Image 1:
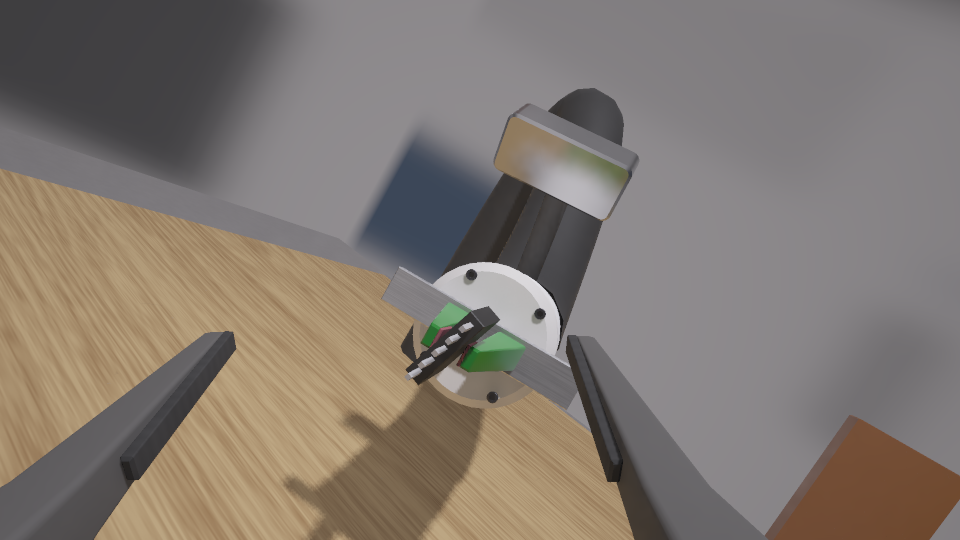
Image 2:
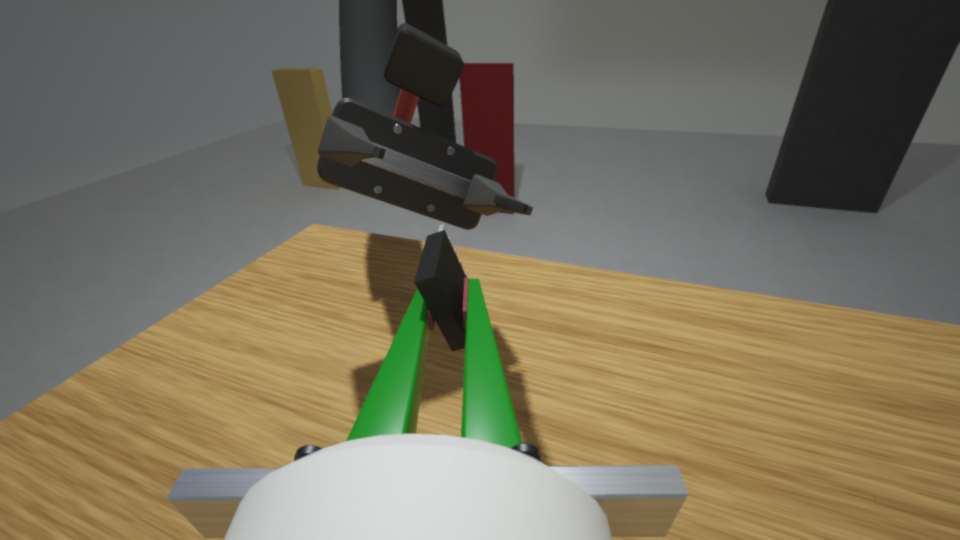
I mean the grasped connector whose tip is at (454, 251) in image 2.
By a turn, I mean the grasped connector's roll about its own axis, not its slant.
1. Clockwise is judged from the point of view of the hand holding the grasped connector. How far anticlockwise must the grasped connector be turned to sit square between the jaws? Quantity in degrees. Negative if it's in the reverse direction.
-19

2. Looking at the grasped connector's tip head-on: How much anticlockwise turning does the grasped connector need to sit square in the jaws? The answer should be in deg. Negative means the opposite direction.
+19
